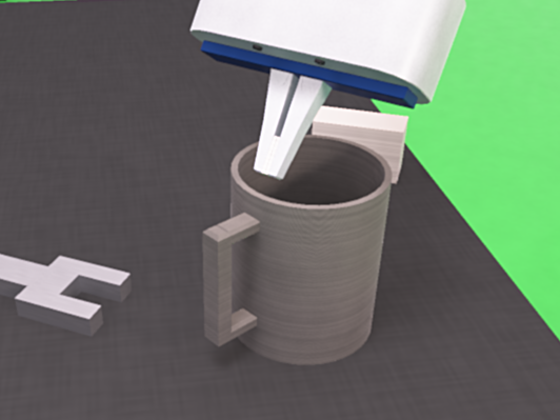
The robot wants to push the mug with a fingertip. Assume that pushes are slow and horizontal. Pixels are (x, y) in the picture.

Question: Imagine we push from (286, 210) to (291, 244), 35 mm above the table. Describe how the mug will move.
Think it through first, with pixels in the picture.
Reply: In the picture, it goes mostly down.
The center of mass is at (297, 262). Projected to the push's height, it's at (296, 274).
The push's line passes through the center of mass.
Pushing down, through the center of mass, slides it with almost no turn.
Answer: It slides along with almost no turn.
